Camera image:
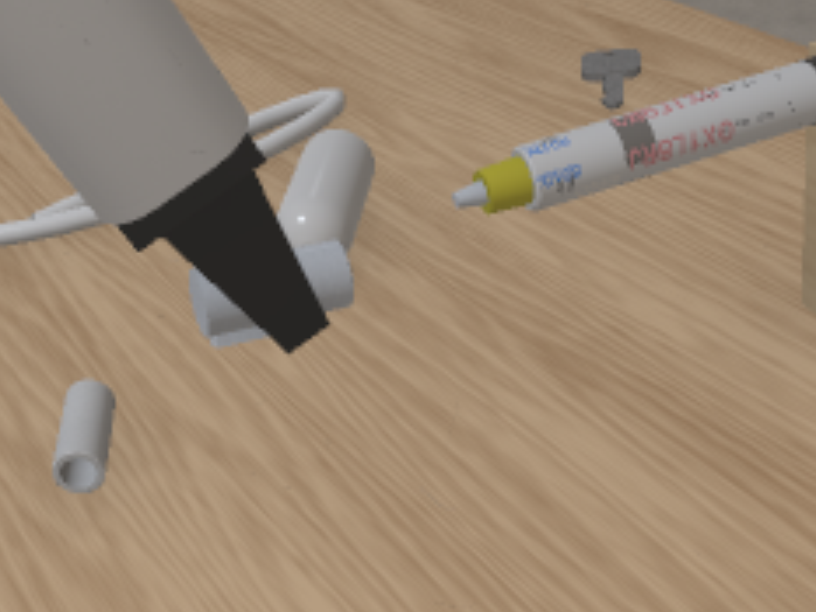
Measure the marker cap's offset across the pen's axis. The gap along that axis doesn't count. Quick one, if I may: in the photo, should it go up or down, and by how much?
Up, 7.2 mm
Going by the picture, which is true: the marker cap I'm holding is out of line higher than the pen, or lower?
lower
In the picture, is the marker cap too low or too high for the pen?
It's too low in the picture.
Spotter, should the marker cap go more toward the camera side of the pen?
Yes
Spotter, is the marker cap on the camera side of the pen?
No
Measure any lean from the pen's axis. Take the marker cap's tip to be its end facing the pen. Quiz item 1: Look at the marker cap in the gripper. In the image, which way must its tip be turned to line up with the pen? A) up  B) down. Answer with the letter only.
A
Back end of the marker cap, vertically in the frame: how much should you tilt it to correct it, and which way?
5°, down
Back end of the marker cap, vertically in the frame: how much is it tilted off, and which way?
5°, up
